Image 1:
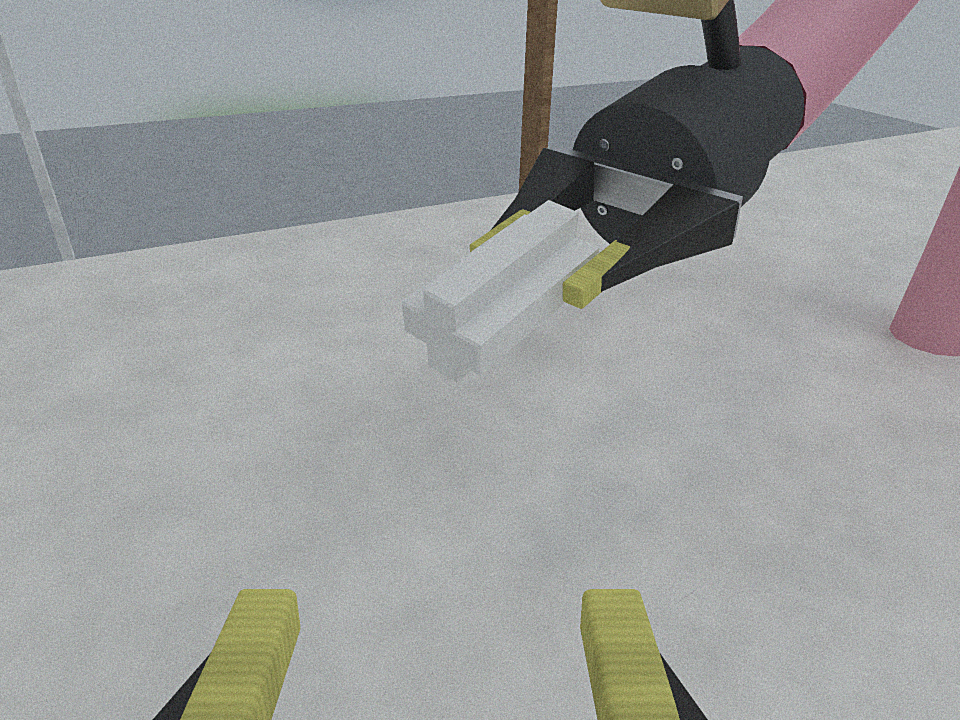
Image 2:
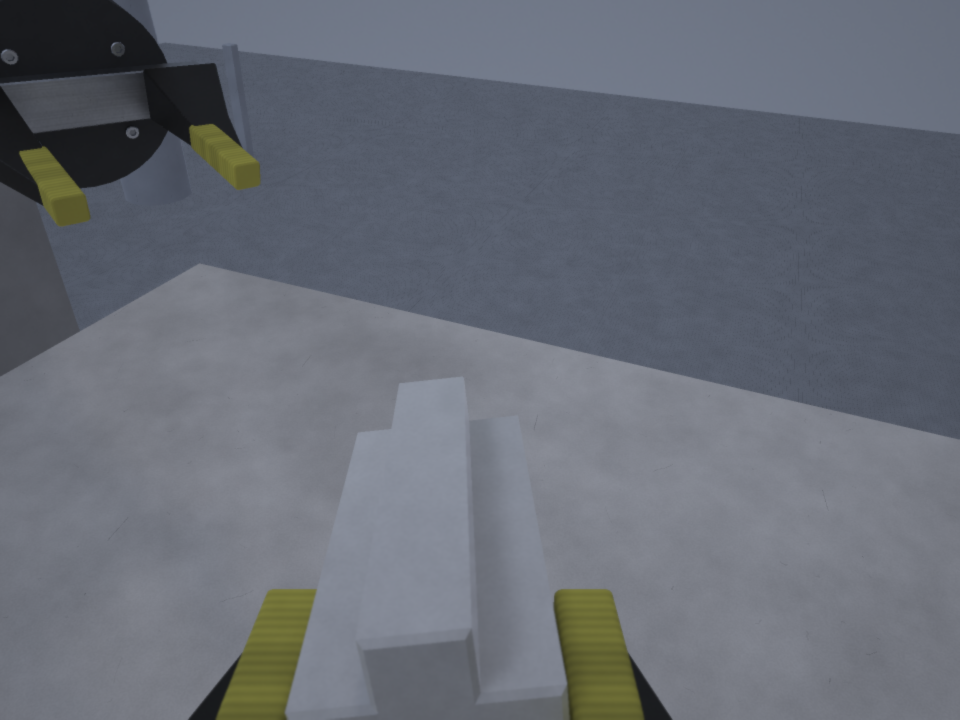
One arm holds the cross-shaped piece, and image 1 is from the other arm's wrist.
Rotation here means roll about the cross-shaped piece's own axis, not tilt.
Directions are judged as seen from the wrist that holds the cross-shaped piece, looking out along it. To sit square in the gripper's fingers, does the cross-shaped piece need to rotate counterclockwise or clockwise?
Clockwise

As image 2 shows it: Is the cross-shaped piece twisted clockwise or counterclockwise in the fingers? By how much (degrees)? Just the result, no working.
Counterclockwise, 6°
